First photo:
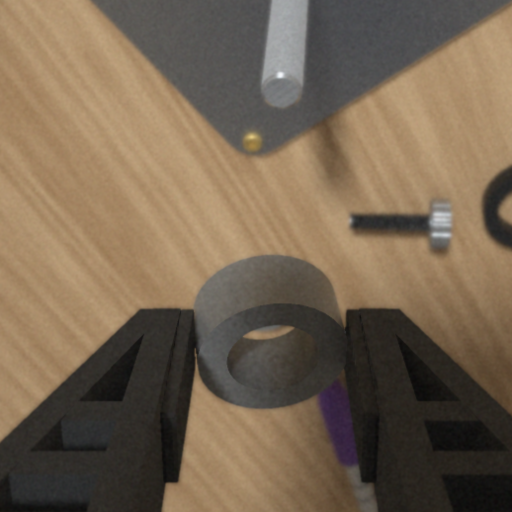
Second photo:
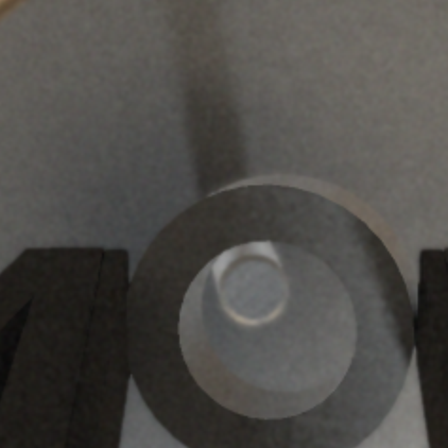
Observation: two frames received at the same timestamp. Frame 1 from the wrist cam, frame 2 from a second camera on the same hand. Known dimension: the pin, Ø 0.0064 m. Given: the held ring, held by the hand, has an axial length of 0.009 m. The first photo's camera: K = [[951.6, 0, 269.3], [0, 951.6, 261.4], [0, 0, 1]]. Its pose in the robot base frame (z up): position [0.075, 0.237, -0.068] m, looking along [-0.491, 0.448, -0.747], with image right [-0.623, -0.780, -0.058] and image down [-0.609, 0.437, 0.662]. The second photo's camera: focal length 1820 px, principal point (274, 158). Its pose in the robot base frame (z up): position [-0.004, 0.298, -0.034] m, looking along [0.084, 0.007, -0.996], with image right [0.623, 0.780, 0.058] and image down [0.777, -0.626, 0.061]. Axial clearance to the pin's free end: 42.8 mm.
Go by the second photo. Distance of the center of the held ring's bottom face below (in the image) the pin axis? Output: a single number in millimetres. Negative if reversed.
-4.5
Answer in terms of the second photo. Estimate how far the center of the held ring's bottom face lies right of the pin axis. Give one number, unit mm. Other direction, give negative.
-0.1
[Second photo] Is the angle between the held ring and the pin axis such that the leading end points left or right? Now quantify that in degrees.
Right, 10 degrees
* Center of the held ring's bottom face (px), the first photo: (264, 307)
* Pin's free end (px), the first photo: (281, 92)
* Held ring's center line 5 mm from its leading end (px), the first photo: (269, 336)
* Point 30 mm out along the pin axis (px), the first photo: (270, 214)
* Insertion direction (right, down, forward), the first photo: [0.06, -0.66, 0.75]
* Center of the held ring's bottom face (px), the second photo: (283, 309)
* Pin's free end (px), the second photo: (254, 290)
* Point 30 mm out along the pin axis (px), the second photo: (273, 345)
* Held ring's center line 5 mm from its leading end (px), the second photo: (274, 321)
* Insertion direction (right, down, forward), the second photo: [-0.06, -0.06, 1.00]
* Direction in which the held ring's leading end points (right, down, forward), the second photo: [0.12, -0.07, 0.99]
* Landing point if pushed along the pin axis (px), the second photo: (253, 240)
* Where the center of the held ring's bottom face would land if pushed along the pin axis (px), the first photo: (281, 117)
